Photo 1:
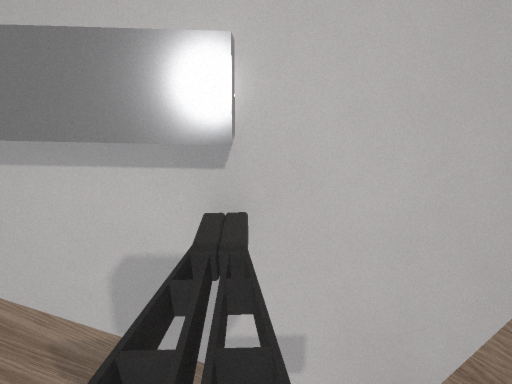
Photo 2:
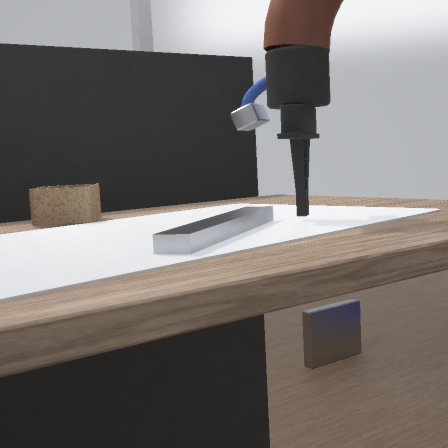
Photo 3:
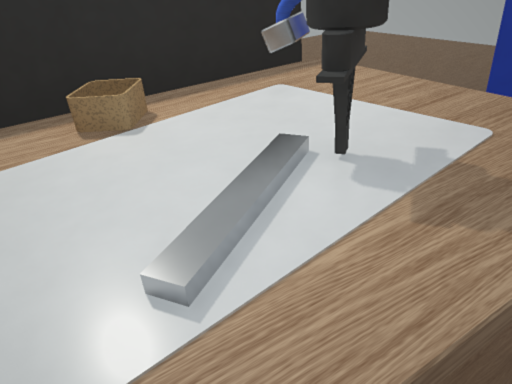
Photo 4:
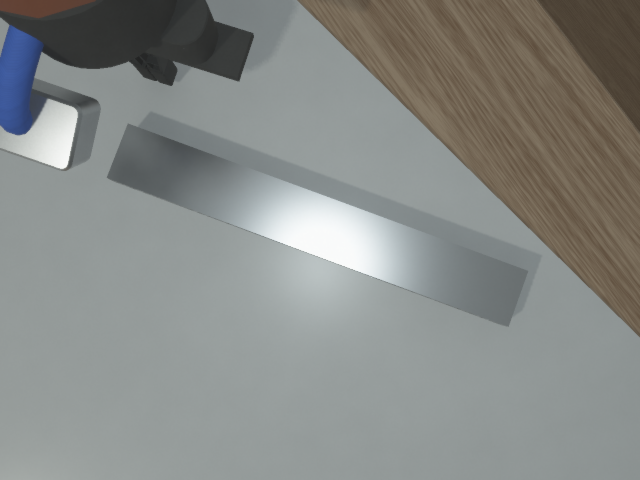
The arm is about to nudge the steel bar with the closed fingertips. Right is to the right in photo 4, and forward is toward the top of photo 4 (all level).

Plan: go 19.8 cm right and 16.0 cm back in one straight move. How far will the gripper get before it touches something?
About 9.9 cm
